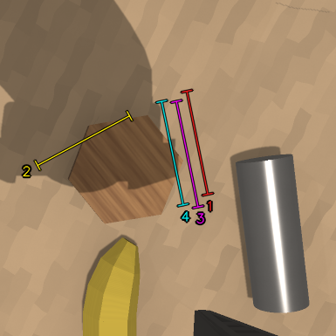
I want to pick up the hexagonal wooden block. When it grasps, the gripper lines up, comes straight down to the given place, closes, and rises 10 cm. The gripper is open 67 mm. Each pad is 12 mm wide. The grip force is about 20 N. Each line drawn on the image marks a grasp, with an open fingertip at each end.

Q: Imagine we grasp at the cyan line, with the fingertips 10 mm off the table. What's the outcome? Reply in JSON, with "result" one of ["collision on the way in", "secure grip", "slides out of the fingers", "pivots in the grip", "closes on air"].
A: {"result": "slides out of the fingers"}
